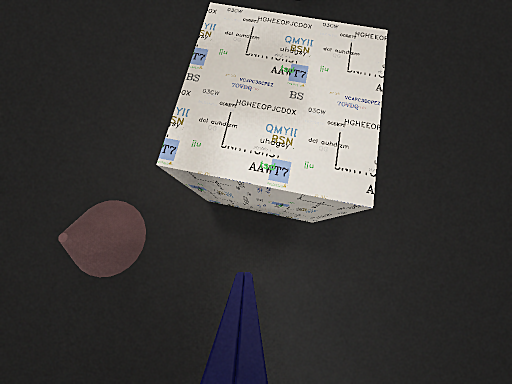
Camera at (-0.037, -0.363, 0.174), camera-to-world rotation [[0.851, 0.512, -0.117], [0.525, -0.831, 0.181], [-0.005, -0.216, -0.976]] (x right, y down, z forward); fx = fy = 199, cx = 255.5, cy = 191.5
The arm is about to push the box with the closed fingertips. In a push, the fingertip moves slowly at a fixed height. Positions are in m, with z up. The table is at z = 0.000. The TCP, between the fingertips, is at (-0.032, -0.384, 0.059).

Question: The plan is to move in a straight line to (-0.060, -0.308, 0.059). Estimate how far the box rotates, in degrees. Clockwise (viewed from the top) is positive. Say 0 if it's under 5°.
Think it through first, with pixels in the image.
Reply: The push goes from (244, 275) to (271, 140).
In the image, it goes mostly up.
The center of mass is at (273, 138). Projected to the push's height, it's at (274, 129).
The push's line passes through the center of mass.
Pushing up, through the center of mass, slides it with almost no turn.
Answer: 0

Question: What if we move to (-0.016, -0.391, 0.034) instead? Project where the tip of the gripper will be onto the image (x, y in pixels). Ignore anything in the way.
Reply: (262, 291)

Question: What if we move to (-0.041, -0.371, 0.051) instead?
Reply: (243, 244)

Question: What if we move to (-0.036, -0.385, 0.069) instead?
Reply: (235, 275)
